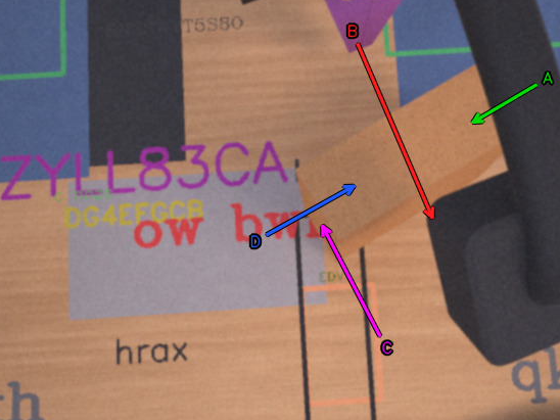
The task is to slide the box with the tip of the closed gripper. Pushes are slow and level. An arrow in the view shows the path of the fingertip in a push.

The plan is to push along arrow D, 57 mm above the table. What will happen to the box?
It slides along with almost no turn.
